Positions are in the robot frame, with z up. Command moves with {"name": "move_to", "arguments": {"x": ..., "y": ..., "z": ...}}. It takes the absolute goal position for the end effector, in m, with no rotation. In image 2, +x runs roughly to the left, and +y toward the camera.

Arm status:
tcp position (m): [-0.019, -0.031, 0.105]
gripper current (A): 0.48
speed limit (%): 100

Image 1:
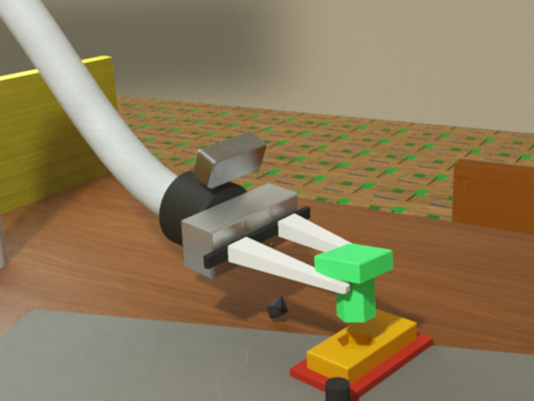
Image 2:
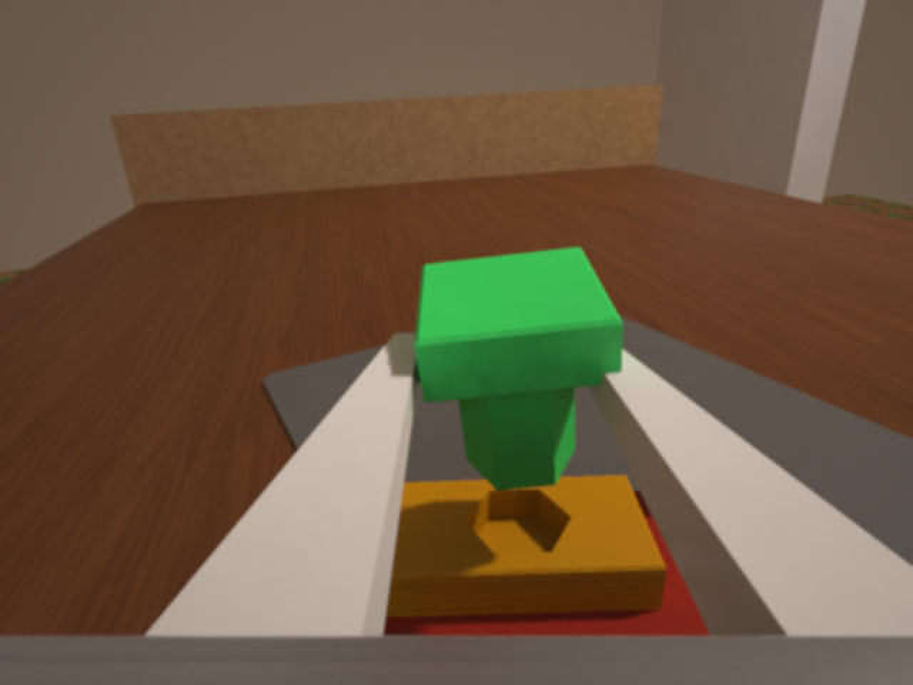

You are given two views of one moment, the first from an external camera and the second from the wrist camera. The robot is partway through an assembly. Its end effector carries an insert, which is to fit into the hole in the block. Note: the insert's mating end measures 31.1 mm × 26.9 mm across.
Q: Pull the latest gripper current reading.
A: 0.48 A
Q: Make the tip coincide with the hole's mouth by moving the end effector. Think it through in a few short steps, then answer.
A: Now at [-0.019, -0.031, 0.105]
Move by [0.001, 0.001, -0.023]
x: -0.019 + 0.001 = -0.018
y: -0.031 + 0.001 = -0.030
z: 0.105 - 0.023 = 0.082
Answer: {"name": "move_to", "arguments": {"x": -0.018, "y": -0.030, "z": 0.082}}
